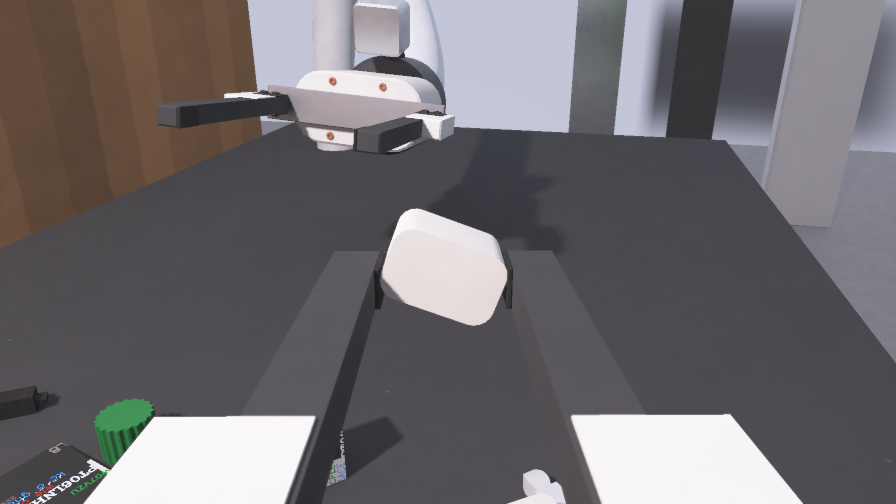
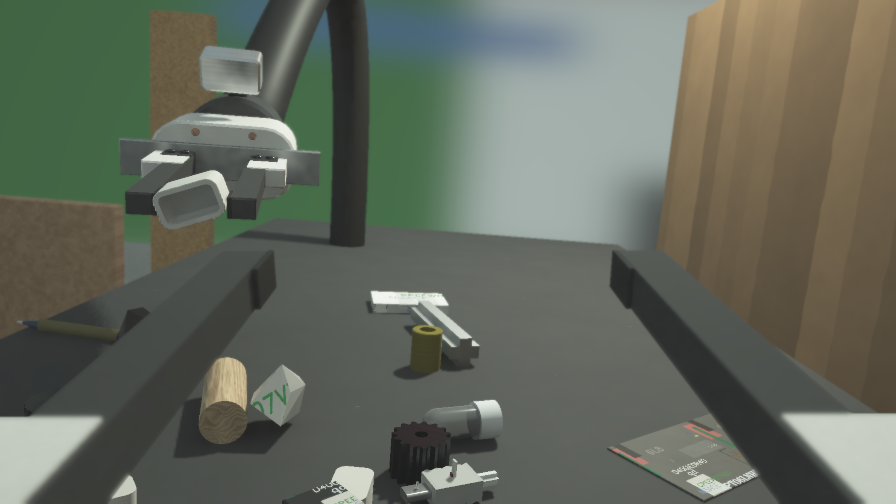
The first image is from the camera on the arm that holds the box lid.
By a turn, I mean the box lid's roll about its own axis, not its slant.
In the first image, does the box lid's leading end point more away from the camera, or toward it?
Away
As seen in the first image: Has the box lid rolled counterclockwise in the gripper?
No
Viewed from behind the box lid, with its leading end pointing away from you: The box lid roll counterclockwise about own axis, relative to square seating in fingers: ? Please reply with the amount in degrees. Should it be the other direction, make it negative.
-20
